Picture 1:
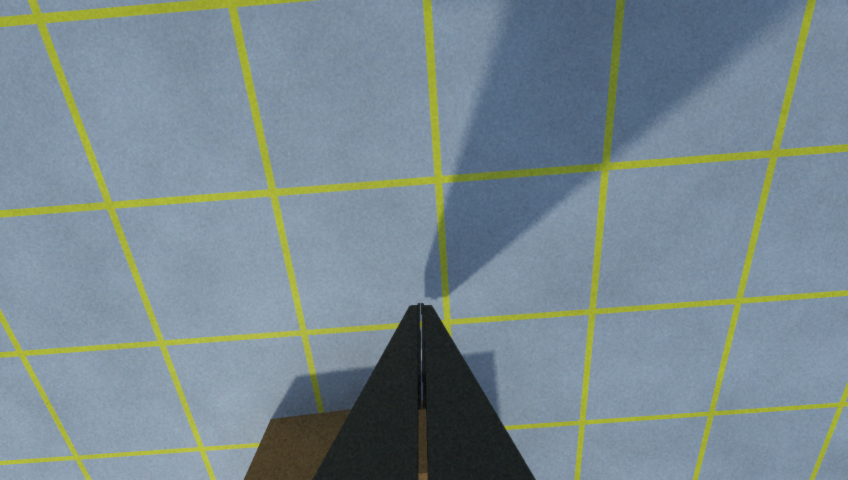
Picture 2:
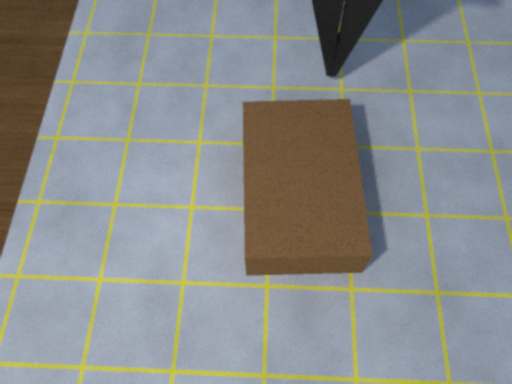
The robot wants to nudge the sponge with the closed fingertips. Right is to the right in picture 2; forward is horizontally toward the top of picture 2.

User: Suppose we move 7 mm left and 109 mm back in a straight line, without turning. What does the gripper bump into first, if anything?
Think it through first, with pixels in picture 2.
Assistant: Path of the gripper's tip: (331, 71) to (332, 231)
Height above the table: 8 mm to 8 mm
After 30 mm, a finger hits the sponge at (347, 99).
Answer: The sponge
